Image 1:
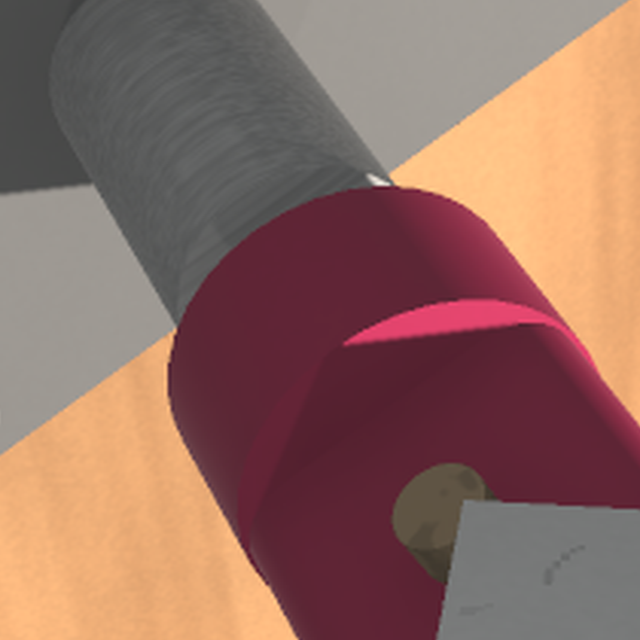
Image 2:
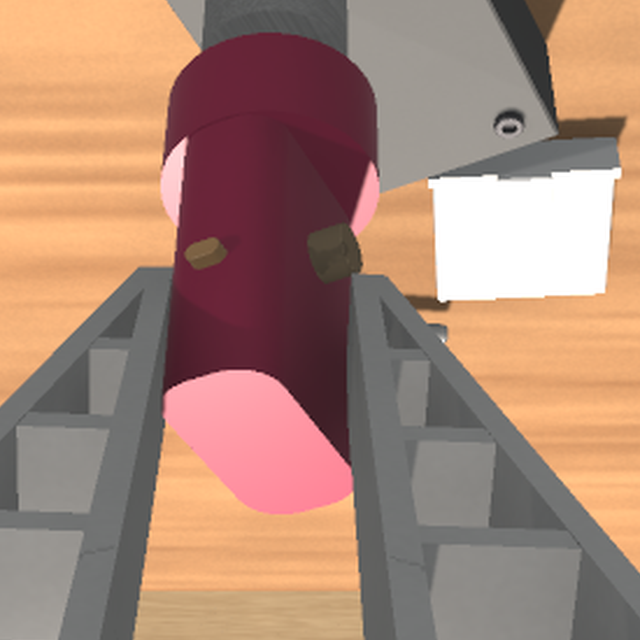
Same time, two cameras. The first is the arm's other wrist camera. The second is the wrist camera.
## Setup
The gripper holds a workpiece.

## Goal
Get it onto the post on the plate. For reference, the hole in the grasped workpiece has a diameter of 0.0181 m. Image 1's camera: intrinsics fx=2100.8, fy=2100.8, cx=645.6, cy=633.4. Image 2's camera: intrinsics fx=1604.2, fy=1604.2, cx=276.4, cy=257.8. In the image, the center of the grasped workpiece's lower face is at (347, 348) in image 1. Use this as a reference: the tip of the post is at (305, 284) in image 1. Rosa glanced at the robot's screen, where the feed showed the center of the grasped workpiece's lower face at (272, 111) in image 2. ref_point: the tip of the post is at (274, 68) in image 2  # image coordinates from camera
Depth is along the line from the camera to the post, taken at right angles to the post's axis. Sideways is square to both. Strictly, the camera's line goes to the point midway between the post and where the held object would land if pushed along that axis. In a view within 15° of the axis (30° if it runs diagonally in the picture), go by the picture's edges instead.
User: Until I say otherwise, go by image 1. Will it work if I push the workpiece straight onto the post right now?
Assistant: Yes. It's lined up and straight, so guide it straight on.
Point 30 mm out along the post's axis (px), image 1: (504, 584)
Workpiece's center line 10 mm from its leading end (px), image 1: (412, 445)
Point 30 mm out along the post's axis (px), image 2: (267, 266)
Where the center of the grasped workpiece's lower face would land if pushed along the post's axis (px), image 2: (274, 68)
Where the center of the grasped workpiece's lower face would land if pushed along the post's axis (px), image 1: (305, 284)

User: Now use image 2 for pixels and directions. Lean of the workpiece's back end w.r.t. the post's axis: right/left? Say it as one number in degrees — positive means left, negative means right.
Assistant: 0

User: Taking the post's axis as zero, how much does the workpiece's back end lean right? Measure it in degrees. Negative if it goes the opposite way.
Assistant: 0
